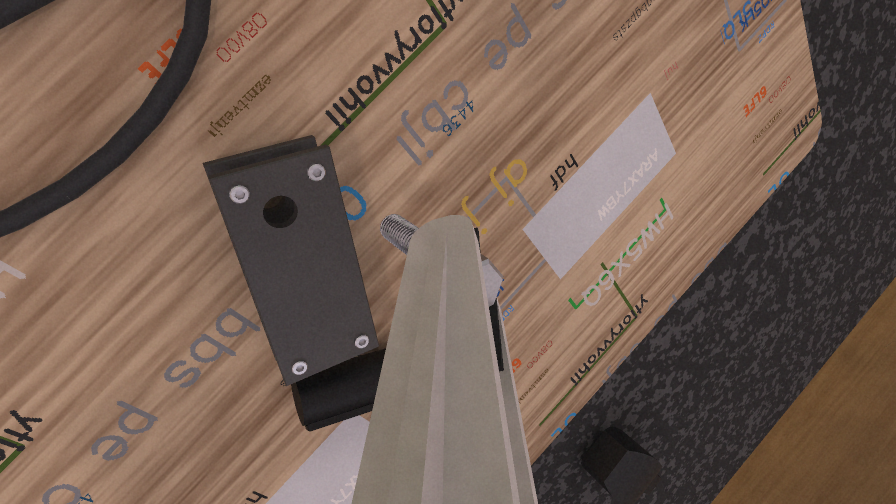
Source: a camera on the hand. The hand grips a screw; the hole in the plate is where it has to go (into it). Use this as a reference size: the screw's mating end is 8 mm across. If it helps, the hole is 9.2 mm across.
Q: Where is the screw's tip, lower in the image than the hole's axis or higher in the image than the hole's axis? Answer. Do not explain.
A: lower

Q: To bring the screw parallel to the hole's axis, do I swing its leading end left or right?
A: right

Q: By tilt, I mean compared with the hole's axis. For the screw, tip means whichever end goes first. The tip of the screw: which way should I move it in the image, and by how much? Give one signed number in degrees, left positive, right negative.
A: -3°

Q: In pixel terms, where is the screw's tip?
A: x=391, y=226

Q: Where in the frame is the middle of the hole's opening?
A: x=280, y=212

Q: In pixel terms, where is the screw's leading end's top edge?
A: x=391, y=213

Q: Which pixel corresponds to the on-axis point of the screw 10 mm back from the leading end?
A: x=407, y=237

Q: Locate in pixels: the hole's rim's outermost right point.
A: x=297, y=209

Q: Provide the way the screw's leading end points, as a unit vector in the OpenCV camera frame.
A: [-0.52, -0.35, 0.78]

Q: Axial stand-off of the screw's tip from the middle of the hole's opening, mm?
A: 7.5 mm
